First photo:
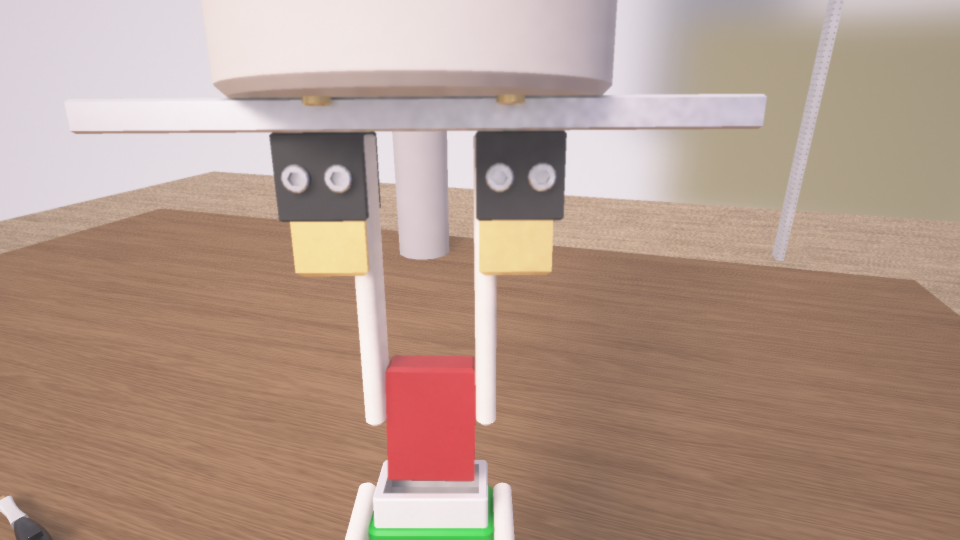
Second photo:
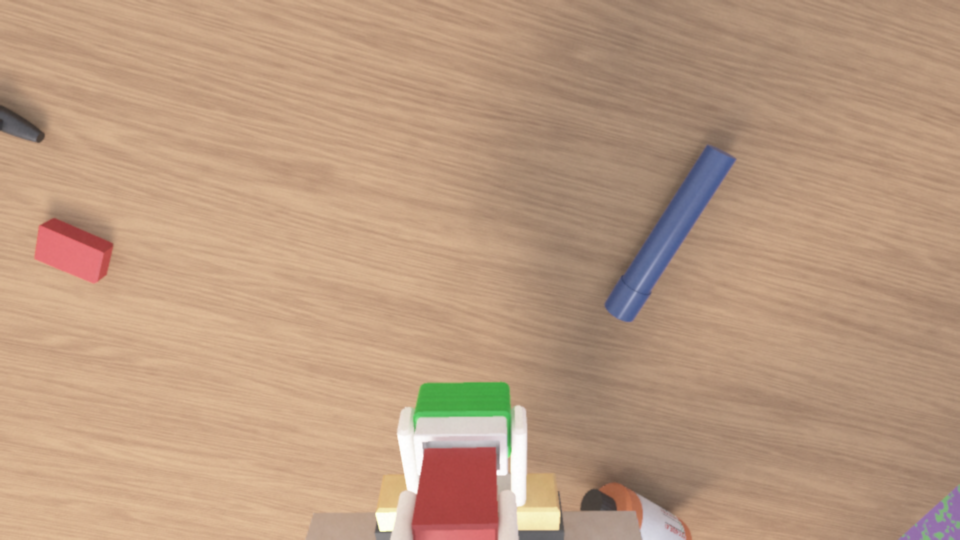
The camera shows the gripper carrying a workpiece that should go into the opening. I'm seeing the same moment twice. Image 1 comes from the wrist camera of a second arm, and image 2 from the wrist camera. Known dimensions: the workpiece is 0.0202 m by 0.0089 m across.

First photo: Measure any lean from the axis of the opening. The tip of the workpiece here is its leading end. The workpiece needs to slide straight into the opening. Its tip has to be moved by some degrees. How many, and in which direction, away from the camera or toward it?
3 degrees, away from the camera.
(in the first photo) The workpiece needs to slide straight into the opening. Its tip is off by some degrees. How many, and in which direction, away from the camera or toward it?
3 degrees, toward the camera.
